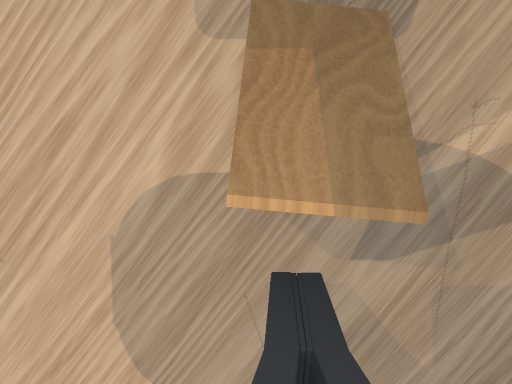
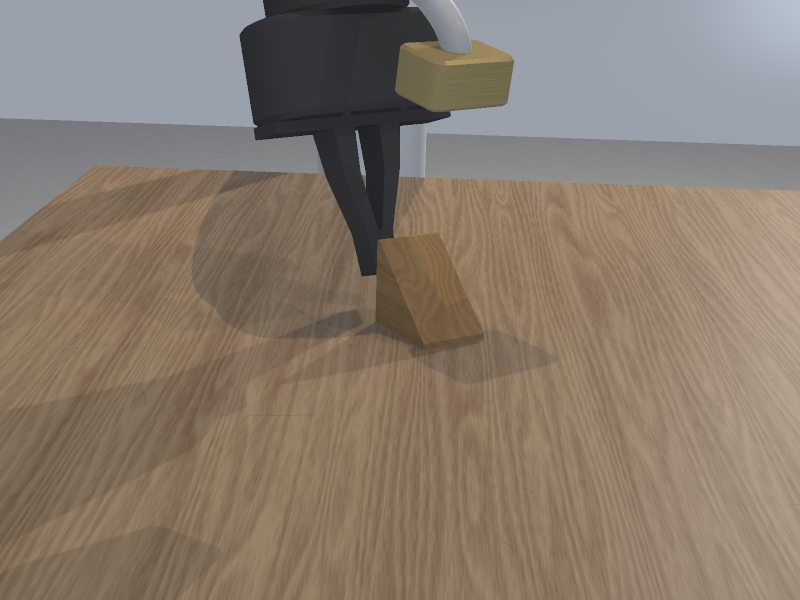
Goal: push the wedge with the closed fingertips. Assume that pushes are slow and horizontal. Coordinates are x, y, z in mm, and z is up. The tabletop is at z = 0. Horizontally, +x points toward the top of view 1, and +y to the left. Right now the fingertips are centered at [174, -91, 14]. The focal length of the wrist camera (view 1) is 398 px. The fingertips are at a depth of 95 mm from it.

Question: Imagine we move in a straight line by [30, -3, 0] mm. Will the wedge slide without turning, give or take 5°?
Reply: Yes
